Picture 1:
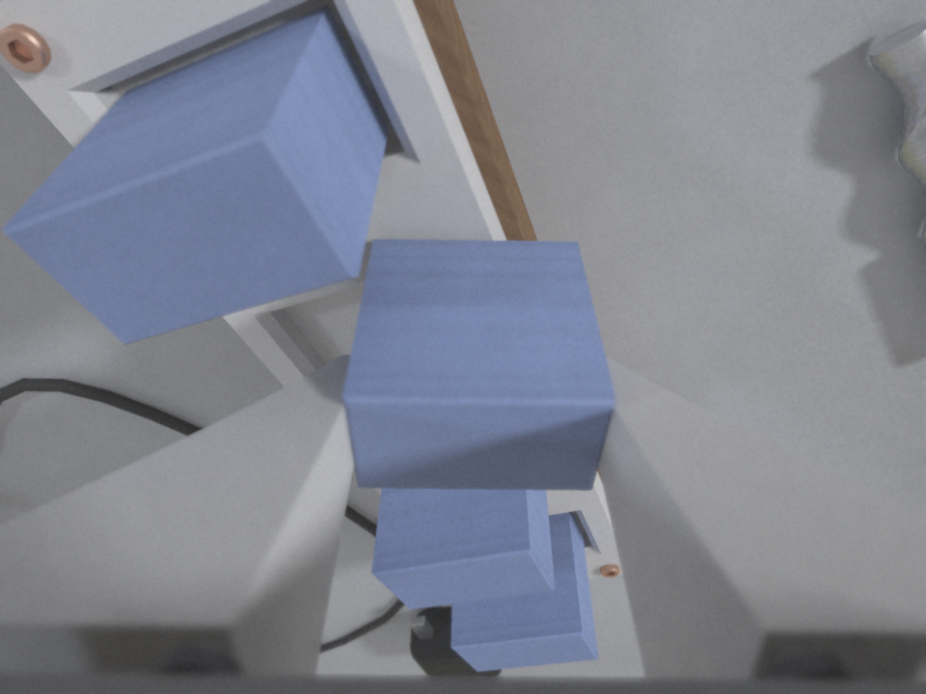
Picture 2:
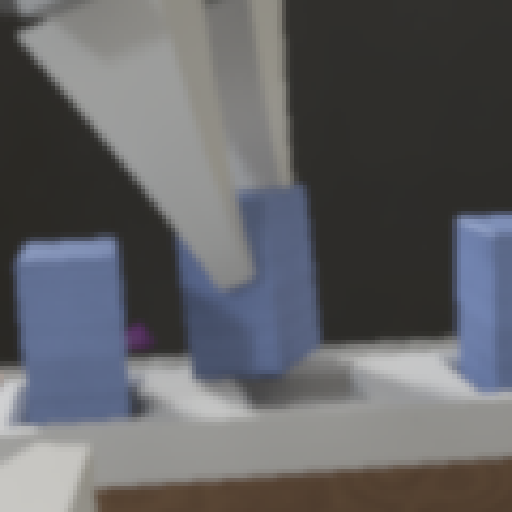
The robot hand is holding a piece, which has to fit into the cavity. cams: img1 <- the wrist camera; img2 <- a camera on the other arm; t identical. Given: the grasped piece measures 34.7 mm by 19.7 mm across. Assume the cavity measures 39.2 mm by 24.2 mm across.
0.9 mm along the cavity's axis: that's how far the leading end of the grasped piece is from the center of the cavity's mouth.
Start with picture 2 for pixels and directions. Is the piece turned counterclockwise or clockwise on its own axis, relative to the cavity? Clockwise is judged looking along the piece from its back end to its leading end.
clockwise

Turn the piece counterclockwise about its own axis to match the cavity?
yes

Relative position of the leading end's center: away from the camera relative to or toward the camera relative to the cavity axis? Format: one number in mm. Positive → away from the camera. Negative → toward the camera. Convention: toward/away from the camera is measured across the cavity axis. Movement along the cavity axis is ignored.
+20.6

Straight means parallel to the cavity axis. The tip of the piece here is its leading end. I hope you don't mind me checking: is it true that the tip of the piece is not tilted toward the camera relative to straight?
No

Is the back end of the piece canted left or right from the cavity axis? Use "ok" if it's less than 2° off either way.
left

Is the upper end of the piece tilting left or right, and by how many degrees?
Left, 3 degrees
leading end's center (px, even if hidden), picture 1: (474, 284)
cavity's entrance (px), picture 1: (385, 336)
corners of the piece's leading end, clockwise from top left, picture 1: (377, 240), (573, 242), (560, 324), (385, 322)
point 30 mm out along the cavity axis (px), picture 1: (367, 465)
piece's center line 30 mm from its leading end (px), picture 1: (476, 409)
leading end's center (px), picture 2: (259, 364)
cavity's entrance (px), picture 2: (304, 384)
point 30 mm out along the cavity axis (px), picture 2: (298, 240)
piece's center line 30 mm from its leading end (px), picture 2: (245, 228)
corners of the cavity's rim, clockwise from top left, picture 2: (239, 371), (348, 363), (377, 399), (255, 407)
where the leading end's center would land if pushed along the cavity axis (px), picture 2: (259, 368)
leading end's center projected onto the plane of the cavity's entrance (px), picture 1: (474, 281)

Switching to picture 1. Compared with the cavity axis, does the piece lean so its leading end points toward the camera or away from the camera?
away

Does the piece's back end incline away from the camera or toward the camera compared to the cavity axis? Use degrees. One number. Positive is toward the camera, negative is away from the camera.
+3
